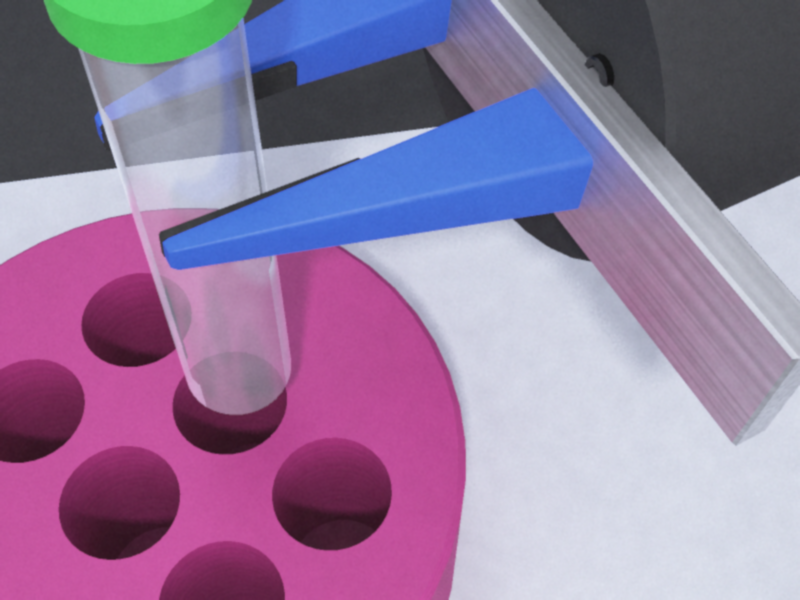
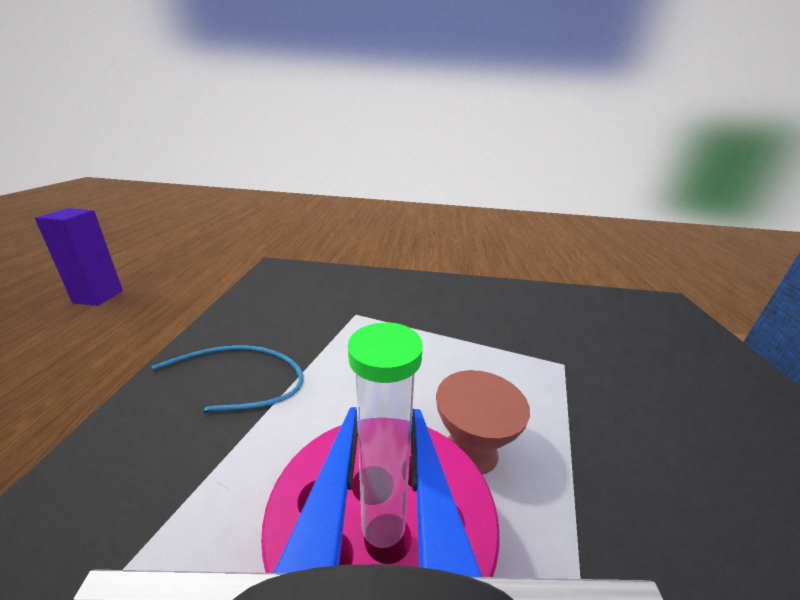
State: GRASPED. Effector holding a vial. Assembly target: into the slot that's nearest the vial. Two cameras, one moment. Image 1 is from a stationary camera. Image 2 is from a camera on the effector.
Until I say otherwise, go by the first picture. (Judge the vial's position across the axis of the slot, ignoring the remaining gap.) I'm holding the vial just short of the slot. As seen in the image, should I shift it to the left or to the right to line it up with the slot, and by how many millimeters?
To the left, 3.2 mm
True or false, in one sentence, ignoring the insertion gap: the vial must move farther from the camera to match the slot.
True, it must move farther from the camera.
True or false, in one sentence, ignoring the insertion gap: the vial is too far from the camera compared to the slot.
False, it is not too far from the camera.
